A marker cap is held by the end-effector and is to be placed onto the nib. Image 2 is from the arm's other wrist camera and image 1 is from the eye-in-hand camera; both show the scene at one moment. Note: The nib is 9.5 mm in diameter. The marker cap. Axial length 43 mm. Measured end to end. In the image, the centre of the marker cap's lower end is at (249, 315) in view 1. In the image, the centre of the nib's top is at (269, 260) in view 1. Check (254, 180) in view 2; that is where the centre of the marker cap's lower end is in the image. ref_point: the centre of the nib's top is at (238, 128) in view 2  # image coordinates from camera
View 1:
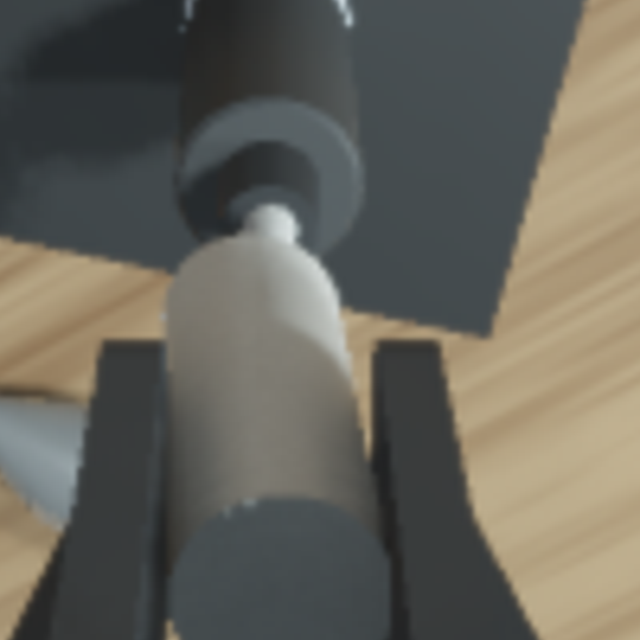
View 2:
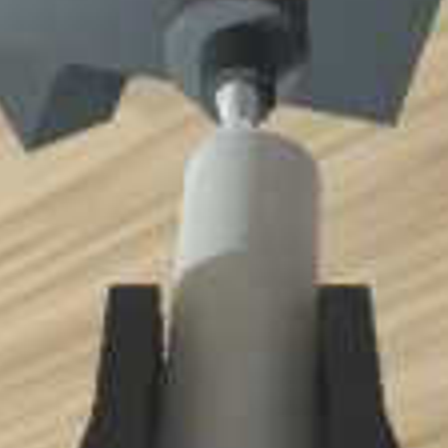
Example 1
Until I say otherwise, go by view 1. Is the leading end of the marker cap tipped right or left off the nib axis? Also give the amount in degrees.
3° left

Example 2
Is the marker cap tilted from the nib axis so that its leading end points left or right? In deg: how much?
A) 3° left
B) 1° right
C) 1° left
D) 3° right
A

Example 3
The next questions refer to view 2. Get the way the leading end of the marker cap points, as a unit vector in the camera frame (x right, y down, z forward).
[0.05, -0.71, 0.70]

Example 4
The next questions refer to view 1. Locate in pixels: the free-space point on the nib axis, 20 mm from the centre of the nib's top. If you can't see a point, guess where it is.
(271, 382)

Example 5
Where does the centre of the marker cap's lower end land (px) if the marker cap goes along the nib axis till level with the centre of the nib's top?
(249, 260)

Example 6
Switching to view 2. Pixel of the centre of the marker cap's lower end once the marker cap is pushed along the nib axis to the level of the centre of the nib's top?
(253, 128)

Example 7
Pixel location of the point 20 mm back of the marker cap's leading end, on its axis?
(245, 318)

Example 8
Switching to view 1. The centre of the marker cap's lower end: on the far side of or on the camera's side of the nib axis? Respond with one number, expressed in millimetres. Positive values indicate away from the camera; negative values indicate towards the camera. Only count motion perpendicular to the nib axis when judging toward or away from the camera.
0

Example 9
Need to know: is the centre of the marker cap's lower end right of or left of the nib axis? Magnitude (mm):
2 mm left

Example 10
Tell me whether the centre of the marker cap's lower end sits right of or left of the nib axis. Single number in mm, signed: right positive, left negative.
-2

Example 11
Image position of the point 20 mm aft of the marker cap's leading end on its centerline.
(262, 430)

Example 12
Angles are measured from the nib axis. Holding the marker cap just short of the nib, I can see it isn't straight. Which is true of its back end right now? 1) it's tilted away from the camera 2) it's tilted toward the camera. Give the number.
2

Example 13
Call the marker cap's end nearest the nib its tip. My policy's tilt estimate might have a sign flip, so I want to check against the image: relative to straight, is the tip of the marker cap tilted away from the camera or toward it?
The tip is tilted away from the camera.

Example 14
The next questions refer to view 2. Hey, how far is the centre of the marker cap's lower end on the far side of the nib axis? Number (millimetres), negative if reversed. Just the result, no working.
0

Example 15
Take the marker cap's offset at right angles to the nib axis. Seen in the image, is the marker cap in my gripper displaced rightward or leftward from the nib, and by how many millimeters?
Rightward, 2 mm

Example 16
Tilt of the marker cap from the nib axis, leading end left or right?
right

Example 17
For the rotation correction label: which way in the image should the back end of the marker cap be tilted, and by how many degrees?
Right, 3°
